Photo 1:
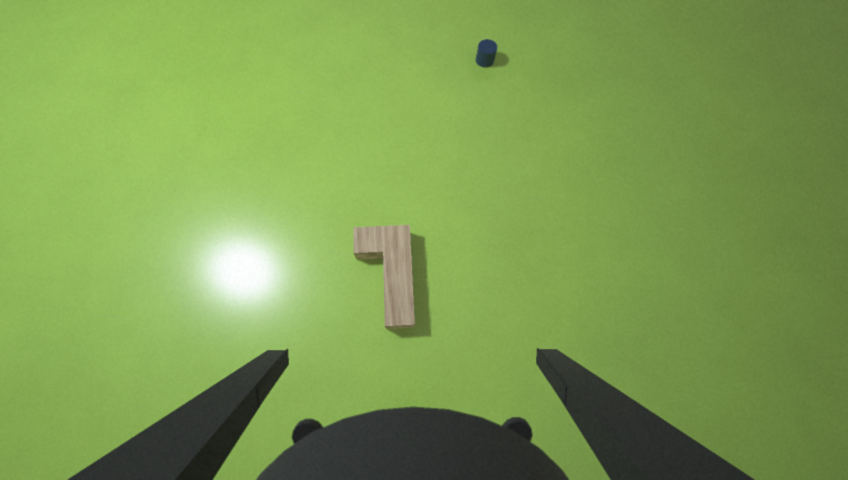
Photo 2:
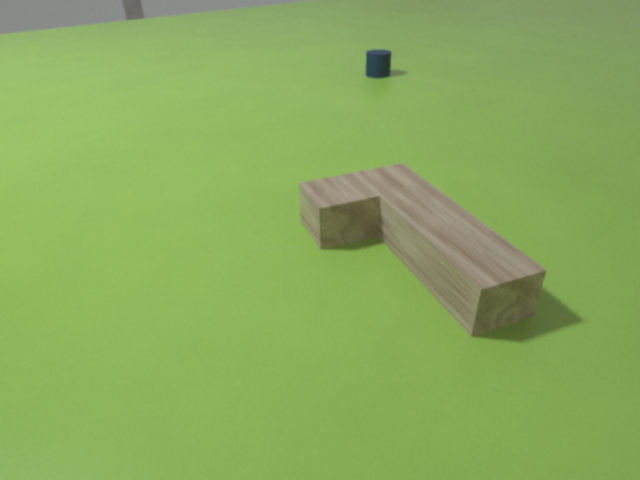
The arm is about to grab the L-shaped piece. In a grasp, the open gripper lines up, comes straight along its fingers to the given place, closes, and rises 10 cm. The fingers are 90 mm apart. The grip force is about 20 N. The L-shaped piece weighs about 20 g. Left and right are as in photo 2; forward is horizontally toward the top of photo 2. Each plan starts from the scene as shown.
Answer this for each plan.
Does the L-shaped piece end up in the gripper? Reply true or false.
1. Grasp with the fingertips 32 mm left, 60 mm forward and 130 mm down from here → true
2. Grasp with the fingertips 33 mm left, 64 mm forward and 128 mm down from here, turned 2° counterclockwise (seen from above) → true
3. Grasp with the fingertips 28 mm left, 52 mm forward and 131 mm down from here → true
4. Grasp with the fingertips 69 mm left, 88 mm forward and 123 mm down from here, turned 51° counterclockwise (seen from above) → false
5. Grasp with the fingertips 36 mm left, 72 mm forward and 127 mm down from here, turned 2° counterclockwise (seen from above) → true
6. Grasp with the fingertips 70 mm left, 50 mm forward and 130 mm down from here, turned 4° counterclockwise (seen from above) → false
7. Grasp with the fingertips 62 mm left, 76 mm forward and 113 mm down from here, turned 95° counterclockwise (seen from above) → false
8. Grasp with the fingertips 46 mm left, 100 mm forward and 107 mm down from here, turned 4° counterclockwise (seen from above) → false
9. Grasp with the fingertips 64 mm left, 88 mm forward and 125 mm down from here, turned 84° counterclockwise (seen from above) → true
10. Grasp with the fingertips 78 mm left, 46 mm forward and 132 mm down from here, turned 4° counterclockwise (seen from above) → false
